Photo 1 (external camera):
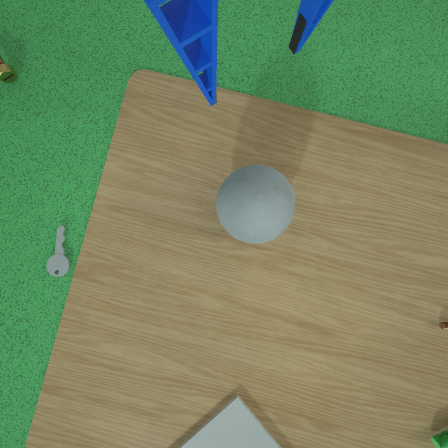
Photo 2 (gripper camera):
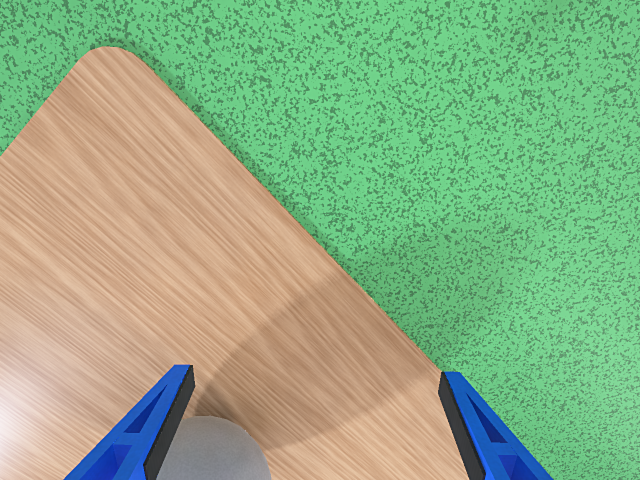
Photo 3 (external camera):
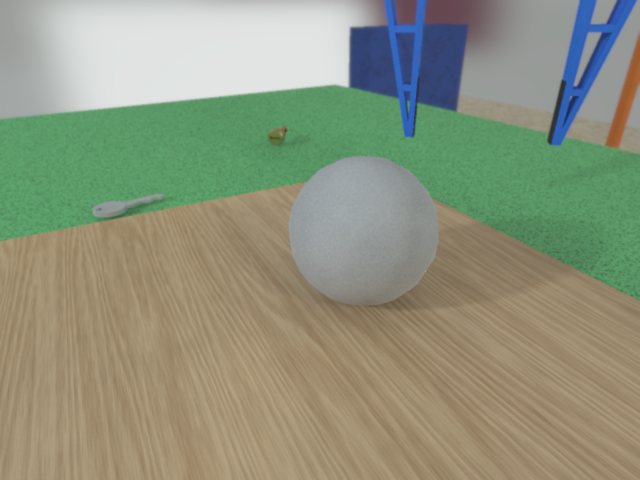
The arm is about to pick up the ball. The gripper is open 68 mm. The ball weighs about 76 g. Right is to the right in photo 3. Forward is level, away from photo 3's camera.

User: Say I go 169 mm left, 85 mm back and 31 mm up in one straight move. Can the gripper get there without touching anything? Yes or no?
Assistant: Yes
